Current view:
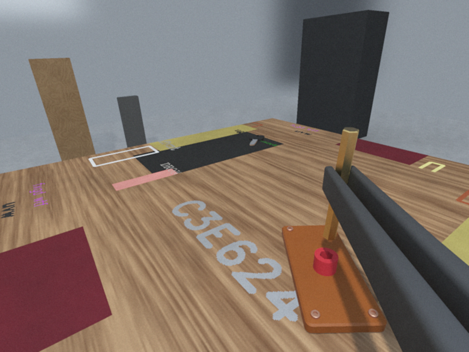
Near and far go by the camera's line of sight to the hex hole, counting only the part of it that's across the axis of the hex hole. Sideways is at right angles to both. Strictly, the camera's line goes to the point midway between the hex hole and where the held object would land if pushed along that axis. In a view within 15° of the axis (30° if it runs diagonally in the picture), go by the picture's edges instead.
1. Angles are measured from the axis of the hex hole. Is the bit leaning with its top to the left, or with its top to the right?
Top to the right
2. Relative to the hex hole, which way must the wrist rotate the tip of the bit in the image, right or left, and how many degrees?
Right, 2.3 degrees
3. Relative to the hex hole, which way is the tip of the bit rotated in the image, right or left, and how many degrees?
Left, 2.3 degrees
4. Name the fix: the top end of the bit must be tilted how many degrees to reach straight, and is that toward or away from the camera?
3.8 degrees away from the camera
